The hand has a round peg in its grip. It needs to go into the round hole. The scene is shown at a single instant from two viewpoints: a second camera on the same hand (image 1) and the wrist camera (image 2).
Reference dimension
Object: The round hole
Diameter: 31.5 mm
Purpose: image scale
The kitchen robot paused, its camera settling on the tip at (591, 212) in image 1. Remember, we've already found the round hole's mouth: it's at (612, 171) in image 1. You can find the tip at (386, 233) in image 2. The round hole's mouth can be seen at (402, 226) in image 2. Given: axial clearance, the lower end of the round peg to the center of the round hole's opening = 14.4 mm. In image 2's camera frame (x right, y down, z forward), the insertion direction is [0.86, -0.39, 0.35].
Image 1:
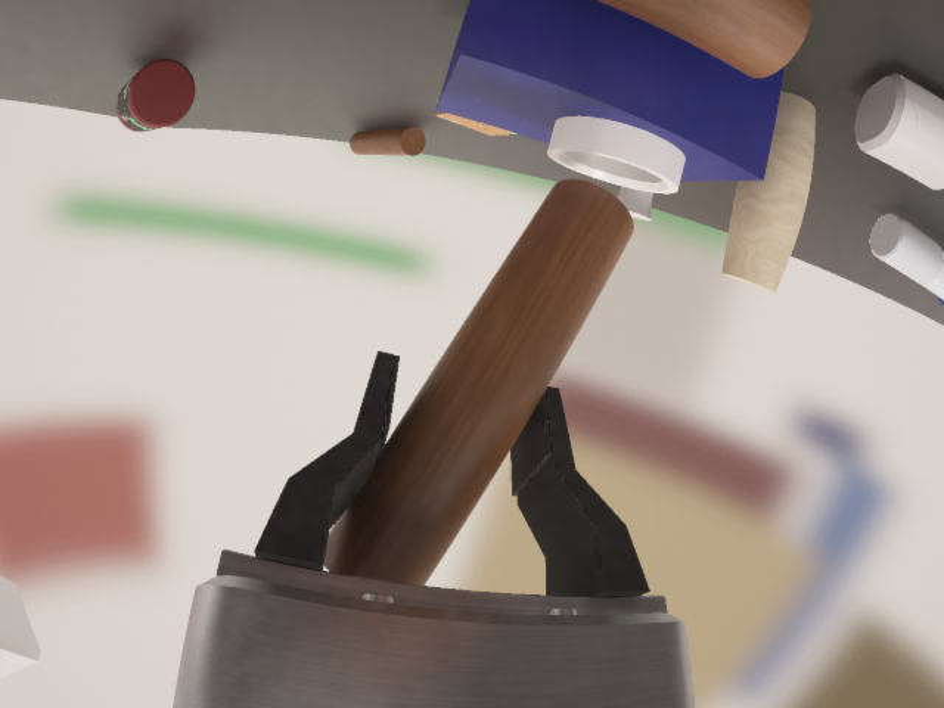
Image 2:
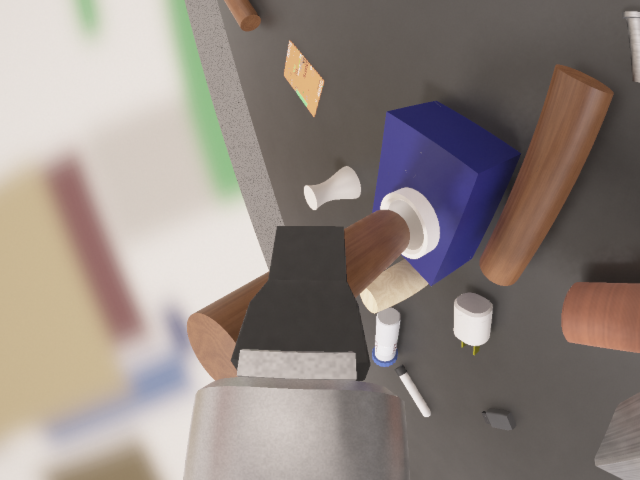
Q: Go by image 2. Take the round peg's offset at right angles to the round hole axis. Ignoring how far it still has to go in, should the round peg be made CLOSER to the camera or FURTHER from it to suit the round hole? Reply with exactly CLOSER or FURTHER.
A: FURTHER
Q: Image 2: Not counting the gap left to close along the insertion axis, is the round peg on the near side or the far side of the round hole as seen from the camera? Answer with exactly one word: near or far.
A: near
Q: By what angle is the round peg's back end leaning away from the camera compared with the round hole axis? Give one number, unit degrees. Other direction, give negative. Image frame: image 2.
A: -30.7
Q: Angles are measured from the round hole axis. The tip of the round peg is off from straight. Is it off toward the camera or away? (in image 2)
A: away
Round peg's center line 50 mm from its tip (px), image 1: (506, 353)
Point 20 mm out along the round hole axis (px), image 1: (595, 233)
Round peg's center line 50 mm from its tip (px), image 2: (341, 267)
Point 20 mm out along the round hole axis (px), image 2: (375, 239)
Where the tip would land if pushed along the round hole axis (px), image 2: (405, 224)
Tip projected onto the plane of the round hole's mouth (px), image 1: (603, 167)
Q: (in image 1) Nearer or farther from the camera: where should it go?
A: farther
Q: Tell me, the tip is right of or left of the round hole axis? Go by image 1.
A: Left
